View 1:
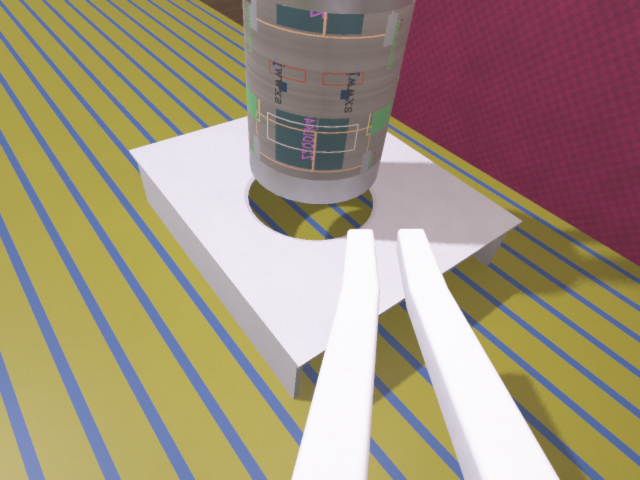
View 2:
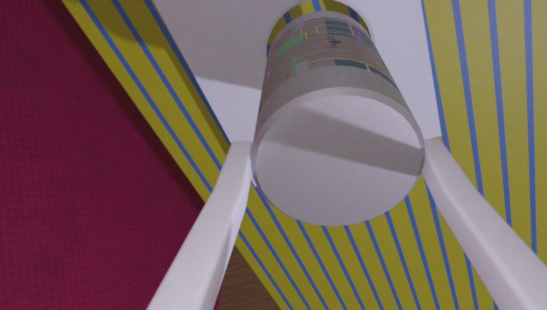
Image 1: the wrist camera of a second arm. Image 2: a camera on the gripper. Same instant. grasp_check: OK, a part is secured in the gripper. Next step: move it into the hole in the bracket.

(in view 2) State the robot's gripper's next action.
It's lined up and straight, so guide it straight in.

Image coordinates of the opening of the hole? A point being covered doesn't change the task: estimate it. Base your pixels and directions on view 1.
[311, 194]

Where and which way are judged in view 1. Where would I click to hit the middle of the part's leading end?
[314, 166]

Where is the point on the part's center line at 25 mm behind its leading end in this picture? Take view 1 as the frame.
[317, 121]

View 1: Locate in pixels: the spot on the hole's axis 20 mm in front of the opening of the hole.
[314, 163]

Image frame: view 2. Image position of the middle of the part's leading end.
[320, 66]

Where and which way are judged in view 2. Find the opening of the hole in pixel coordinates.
[318, 55]

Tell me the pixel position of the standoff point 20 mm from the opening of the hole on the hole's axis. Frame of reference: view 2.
[320, 67]

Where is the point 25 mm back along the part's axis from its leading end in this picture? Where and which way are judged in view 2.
[323, 83]

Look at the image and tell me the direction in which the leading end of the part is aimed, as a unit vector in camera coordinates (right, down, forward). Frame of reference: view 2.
[0.05, -0.58, 0.81]

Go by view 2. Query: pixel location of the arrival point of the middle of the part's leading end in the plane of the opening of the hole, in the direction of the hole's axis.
[318, 54]

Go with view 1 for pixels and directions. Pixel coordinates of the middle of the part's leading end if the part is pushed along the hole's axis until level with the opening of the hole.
[311, 195]
